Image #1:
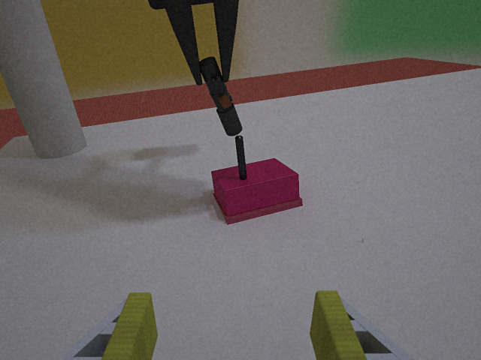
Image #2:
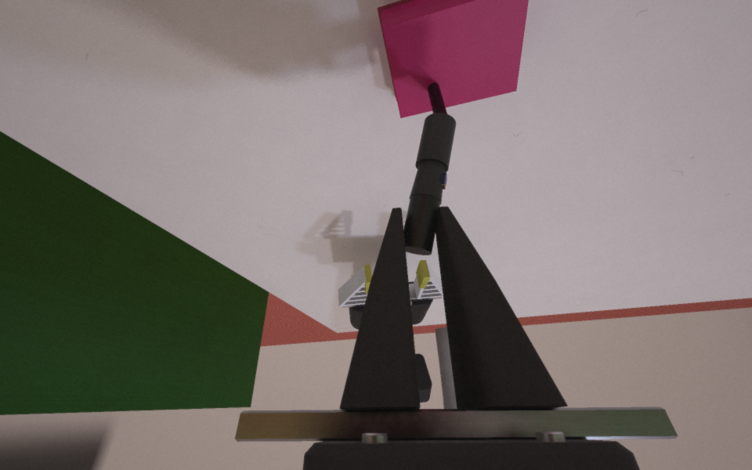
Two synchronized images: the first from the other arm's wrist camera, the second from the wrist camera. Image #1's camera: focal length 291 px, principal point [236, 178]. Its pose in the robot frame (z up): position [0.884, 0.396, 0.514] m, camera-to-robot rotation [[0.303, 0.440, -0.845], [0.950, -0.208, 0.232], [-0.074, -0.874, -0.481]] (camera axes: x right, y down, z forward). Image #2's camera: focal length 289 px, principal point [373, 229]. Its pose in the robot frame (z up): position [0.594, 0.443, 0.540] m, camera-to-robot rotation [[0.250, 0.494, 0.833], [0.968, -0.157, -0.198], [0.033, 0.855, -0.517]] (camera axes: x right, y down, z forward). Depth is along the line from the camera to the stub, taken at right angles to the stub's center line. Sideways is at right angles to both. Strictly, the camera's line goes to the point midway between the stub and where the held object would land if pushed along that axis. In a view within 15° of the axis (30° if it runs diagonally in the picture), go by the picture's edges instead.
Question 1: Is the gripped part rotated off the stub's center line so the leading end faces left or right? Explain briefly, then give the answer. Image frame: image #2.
Leading end at [440, 122]
50 mm back along its center line: [418, 235]
If it were straight, that would be at [463, 213]
The difference has a component of 51.6 px left
At about 2.95 px/mm, that's 51.6 / 2.95 = 17.5 mm
Its back end leans asin(17.5 / 50) = 20° that way, so its leading end points right
Final answer: Right
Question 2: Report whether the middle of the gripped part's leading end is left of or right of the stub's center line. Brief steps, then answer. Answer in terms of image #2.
Leading end at [440, 122], stub at [443, 127]
Gap along the axis ≈ 3.3 mm
Pushed straight on, it lands at [439, 118]
Its miss has a component of 2.2 px left
Scale that way ≈ 2.43 px/mm
Offset = 2.2 / 2.43 = 0.9 mm
Final answer: Left
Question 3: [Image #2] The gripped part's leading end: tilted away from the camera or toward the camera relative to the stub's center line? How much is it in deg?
Toward, 16 degrees
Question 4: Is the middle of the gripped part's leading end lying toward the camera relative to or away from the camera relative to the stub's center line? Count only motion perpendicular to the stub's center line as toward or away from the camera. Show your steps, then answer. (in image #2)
Image #2: leading end at [440, 122], stub at [443, 127]
Image #1: leading end at [234, 130], stub at [238, 135]
Let g be the gap along the axis, d the offset away from image #2's camera, and s the offset to the right in image #2
s ≈ -0.9 mm
In image #2 it looks -2.3 mm out along the axis: 0.58 g + 0.81 d = -2.3
In image #1 it looks 4.3 mm out along the axis: 0.97 g - 0.22 d + 0.1 s = 4.3
Solving: g = 3.3 mm, d = -5.2 mm
Final answer: Toward
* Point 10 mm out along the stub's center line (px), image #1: [237, 122]
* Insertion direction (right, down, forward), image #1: [0.11, 0.92, 0.38]
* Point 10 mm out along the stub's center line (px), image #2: [447, 141]
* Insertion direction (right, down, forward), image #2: [0.00, -0.79, 0.61]
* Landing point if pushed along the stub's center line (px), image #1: [234, 134]
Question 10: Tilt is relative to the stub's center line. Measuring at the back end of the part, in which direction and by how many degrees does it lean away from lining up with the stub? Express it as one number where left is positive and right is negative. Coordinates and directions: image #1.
+13°
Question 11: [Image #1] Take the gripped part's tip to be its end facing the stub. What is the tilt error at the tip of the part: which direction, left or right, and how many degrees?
Right, 13°
